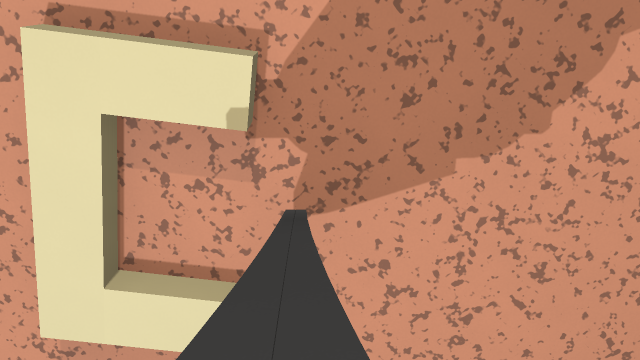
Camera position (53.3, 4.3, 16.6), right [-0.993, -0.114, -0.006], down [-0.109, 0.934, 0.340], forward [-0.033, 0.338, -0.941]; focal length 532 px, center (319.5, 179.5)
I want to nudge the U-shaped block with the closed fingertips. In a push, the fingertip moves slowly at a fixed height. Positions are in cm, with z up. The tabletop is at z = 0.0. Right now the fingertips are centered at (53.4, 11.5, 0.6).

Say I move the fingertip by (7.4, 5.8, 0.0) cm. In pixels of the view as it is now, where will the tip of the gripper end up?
(76, 341)

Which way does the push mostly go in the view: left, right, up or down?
left

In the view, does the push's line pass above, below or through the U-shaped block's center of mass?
Below it

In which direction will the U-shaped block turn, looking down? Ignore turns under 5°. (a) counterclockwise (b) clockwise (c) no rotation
b
